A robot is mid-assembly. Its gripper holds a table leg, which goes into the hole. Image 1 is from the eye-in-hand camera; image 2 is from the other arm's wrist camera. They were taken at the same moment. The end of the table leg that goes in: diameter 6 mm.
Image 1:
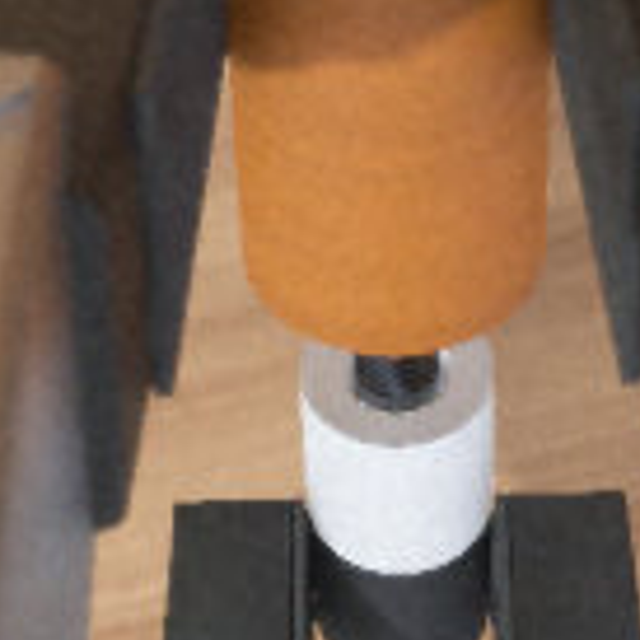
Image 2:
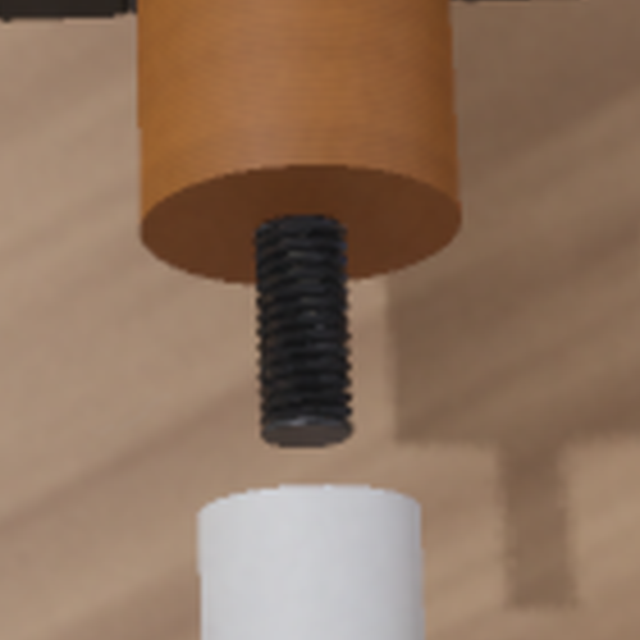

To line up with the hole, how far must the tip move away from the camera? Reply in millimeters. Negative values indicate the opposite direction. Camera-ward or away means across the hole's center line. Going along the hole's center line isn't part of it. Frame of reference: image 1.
3.7

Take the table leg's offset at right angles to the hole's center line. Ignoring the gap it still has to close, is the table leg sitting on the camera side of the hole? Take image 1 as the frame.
Yes
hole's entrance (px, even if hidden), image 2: (309, 513)
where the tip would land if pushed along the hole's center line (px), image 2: (309, 499)
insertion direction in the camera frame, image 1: [0.02, 0.82, 0.57]
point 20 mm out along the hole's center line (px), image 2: (299, 208)
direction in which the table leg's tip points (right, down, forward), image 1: [0.02, 0.82, 0.57]
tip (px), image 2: (307, 437)

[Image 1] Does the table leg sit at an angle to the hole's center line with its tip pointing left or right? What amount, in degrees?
0°
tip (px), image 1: (396, 372)
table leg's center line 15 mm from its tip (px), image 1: (393, 218)
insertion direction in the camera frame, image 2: [0.03, 0.99, -0.10]
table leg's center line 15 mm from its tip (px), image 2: (299, 202)
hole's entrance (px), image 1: (396, 368)
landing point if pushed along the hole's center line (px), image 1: (397, 409)
